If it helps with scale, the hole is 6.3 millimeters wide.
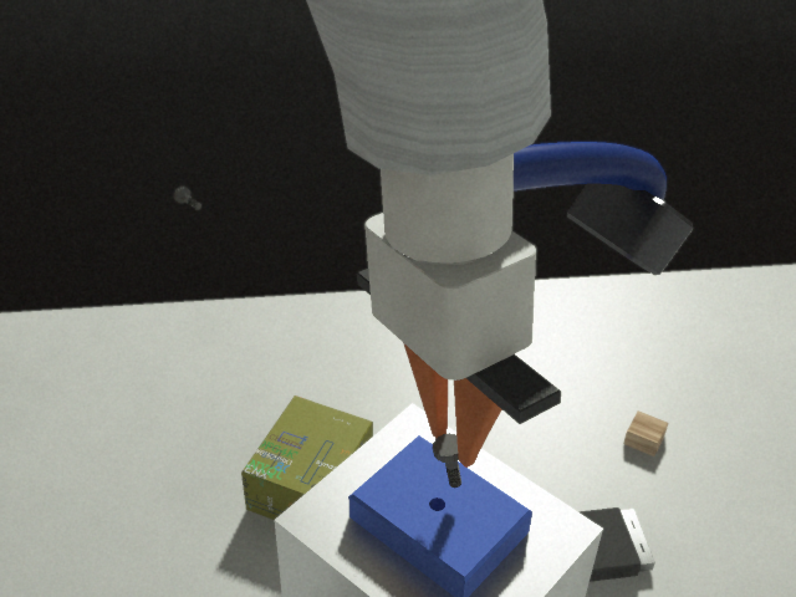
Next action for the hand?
Tilt the gripped bolt's back end 11° to the right and 3° toward the viewer, pivoting on its tip. Shift the gripped bolt 6 mm to the left and 4 mm toward the viewer. Then guide it straight in.
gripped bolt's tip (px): [455, 483]
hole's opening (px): [437, 504]
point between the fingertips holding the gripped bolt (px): [452, 449]
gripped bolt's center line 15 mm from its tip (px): [450, 456]
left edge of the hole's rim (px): [429, 503]
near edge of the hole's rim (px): [436, 511]
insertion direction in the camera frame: [-0.02, 0.75, 0.66]
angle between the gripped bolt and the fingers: 7°
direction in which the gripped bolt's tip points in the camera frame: [0.17, 0.79, 0.59]
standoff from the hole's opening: 8 mm
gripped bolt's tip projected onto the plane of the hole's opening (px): [454, 496]
